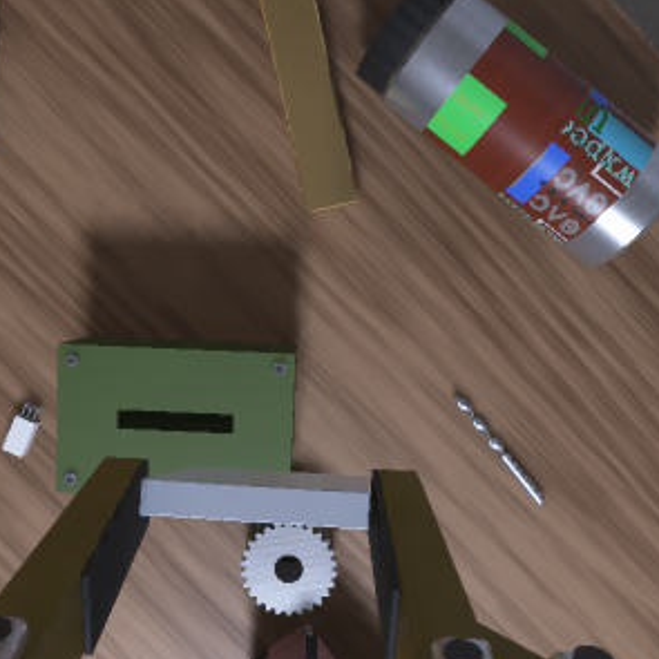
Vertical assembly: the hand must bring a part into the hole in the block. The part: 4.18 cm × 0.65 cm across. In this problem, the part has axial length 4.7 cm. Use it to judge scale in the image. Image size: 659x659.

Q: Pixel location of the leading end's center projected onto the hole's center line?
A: [110, 490]

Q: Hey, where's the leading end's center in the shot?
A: [283, 484]

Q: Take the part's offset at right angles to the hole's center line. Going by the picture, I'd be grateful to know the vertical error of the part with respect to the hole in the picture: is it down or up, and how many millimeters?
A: Up, 1.5 mm

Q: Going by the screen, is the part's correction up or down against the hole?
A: The correction is down on the screen.

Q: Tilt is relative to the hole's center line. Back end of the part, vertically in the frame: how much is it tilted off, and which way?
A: 11°, up

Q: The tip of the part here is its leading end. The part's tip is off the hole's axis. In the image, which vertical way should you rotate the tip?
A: Up

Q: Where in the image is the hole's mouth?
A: [175, 421]

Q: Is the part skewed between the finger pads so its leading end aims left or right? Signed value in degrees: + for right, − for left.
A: 5

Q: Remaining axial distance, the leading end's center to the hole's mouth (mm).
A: Hard to tell when looking along the axis: probably 83 to 112 mm. A look from the side would settle it.

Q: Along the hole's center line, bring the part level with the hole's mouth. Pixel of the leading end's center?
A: [291, 417]

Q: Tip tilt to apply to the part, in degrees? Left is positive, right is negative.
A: +5°

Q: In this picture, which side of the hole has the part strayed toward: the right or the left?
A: It has strayed toward the right.

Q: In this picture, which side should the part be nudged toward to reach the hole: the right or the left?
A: It should be nudged toward the left.

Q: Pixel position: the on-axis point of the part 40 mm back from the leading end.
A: [258, 499]
